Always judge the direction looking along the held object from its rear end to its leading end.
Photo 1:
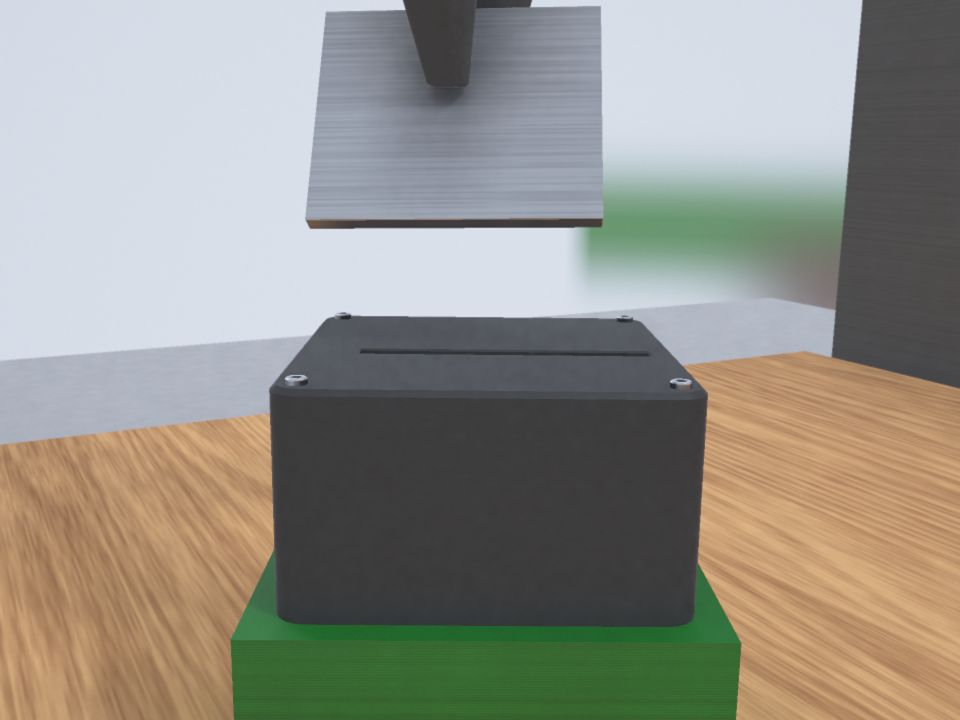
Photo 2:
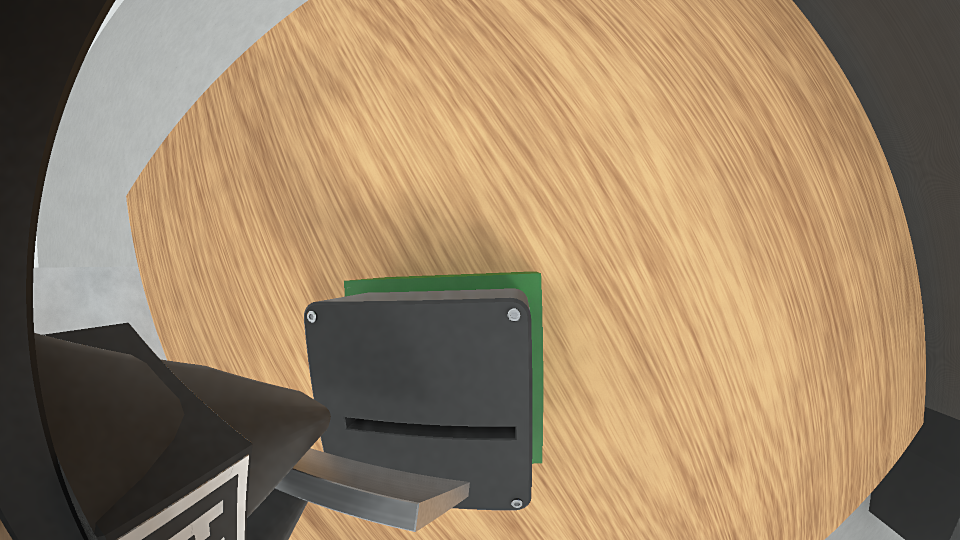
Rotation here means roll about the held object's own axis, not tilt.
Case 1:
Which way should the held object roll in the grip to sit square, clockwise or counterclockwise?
Clockwise

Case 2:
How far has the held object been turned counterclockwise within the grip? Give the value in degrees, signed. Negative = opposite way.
23
